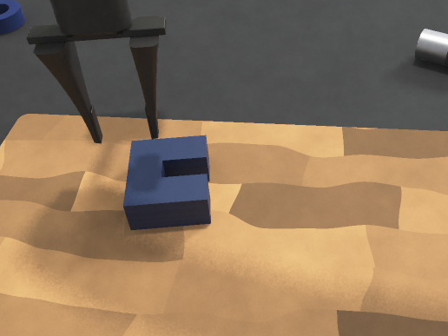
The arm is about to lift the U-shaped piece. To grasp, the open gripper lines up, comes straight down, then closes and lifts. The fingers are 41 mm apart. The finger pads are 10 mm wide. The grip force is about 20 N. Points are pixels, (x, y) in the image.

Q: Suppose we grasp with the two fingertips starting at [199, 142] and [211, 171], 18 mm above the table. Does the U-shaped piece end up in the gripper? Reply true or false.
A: true
